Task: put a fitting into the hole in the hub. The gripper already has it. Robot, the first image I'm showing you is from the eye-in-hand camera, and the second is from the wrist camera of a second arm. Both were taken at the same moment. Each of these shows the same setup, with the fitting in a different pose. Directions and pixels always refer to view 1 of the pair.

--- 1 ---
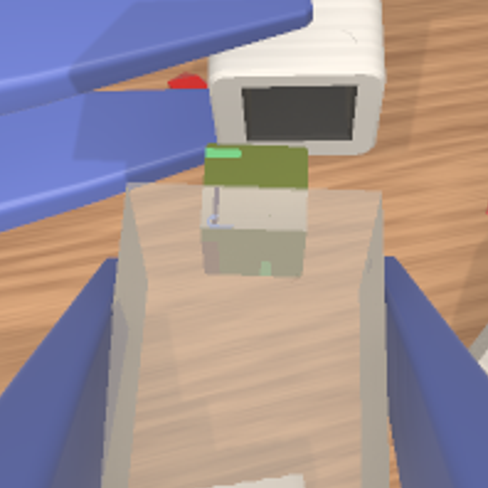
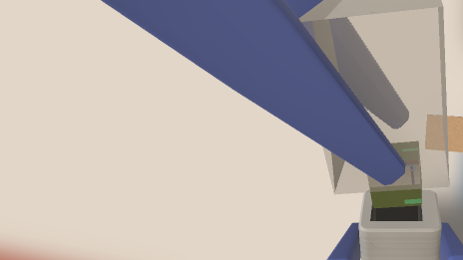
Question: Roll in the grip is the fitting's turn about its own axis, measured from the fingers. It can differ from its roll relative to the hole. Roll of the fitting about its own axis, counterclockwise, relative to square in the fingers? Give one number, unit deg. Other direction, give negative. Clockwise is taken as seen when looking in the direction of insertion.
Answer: 0
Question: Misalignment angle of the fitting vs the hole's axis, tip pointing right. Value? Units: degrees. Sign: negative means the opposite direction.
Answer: 2
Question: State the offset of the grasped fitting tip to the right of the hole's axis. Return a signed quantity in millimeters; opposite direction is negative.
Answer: -9
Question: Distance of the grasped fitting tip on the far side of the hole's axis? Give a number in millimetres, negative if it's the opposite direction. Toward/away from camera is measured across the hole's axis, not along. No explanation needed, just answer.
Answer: 1
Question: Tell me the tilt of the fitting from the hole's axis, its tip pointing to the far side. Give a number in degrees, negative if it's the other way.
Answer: 6
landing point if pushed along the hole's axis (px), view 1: x=256, y=118

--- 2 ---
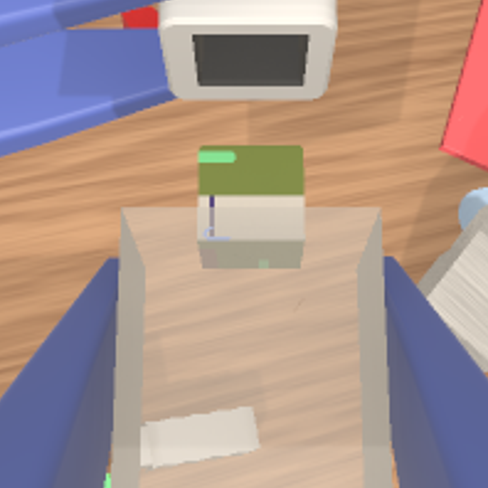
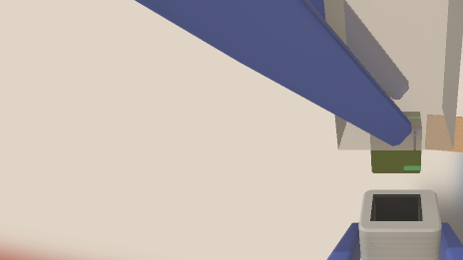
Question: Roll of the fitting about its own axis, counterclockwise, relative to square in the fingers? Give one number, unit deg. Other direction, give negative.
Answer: 0
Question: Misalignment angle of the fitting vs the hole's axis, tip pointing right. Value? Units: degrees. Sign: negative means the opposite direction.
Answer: 0
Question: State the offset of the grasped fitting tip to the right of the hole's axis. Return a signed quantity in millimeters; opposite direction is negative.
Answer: 0
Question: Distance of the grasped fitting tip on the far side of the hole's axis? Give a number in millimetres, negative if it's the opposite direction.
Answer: 0
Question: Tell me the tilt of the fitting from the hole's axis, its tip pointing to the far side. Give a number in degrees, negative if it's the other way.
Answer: 0
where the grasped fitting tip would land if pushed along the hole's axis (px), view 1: x=250, y=61

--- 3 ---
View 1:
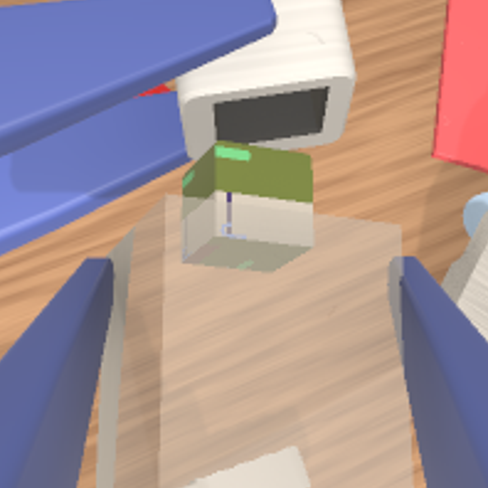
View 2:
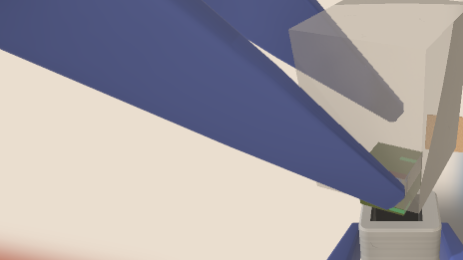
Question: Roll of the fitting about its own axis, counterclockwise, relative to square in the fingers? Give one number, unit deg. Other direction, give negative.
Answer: -22
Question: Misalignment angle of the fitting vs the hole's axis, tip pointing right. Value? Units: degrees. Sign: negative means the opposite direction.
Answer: 9
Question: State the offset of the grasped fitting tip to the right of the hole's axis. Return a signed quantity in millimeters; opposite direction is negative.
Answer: -7
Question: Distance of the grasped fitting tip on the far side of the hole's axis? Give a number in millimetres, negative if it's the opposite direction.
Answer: -3
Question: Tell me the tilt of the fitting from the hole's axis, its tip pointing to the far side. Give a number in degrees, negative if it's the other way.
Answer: 1
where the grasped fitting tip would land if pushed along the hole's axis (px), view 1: x=238, y=119

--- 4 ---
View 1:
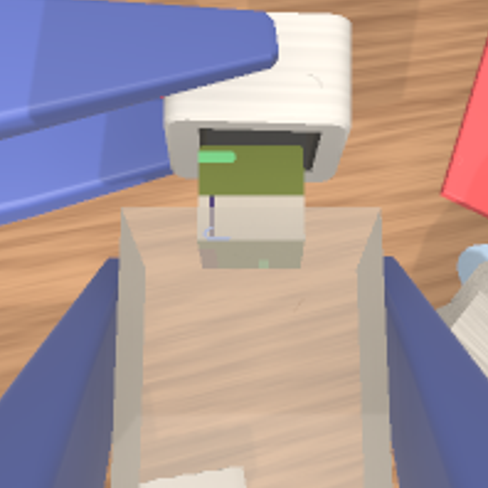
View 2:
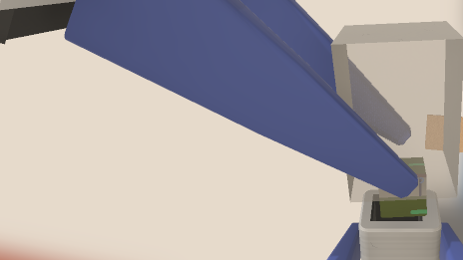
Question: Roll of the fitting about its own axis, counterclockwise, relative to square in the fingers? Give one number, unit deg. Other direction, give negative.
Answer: 0
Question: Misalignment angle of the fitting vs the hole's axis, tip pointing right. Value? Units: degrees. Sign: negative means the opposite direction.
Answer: -1
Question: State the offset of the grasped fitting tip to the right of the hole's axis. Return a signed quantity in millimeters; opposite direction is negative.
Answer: -1
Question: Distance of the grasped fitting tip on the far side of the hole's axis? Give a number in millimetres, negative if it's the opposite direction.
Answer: 3
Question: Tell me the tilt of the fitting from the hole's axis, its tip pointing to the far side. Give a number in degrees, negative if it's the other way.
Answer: 2
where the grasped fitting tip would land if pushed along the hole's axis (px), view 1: x=251, y=156

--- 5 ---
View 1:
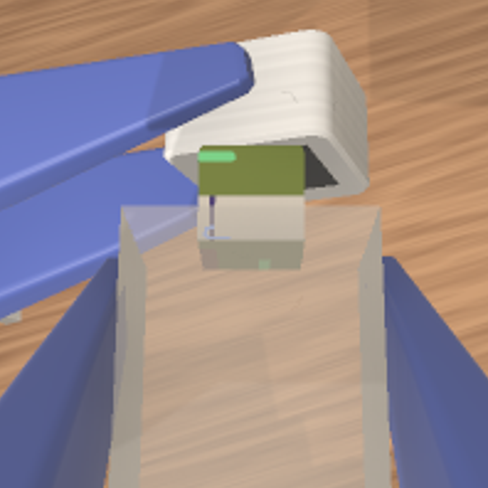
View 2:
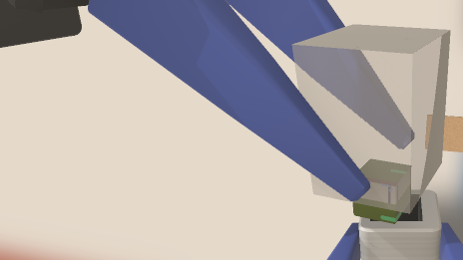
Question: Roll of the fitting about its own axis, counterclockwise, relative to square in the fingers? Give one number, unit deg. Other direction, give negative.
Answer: 0
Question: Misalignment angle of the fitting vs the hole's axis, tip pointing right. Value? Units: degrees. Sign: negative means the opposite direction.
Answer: 0
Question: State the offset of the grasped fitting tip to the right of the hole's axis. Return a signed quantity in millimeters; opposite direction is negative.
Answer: -4
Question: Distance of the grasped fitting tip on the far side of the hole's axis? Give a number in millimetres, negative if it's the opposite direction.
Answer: -5
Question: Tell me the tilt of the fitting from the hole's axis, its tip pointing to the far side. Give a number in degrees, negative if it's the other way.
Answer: 0
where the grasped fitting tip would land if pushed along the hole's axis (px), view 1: x=251, y=163
